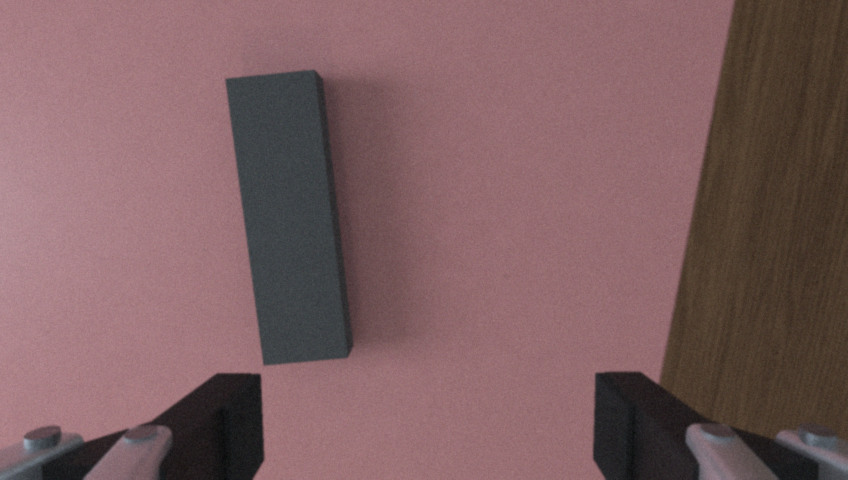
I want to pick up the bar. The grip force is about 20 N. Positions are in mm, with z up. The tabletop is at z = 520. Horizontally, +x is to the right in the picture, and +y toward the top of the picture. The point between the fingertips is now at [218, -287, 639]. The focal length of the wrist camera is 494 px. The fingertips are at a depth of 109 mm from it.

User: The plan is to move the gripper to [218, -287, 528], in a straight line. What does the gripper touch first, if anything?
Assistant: The bar
